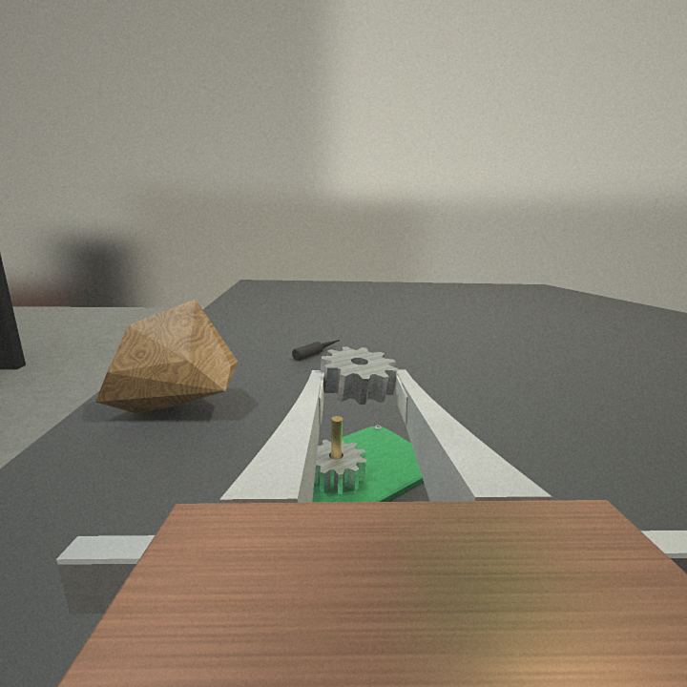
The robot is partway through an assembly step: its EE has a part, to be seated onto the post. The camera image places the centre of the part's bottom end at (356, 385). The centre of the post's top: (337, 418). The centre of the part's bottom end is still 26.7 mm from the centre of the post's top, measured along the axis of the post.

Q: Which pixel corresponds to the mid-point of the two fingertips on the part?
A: (358, 380)
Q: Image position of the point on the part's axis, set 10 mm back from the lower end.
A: (359, 363)
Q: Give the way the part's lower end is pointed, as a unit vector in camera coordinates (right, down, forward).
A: [-0.10, 0.93, 0.36]
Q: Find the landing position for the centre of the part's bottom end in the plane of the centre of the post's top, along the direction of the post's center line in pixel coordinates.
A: (354, 440)
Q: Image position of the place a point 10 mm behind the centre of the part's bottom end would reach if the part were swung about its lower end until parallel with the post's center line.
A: (357, 363)
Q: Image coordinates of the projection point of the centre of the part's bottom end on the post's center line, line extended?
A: (338, 368)
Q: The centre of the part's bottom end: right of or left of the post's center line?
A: right
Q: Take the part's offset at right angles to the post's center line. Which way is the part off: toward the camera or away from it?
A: Toward the camera, 19.4 mm.
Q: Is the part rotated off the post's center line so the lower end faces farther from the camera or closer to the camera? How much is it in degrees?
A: 5 degrees farther
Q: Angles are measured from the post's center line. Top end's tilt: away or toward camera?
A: toward
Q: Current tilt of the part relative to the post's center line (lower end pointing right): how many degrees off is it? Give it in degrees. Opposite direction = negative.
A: -4
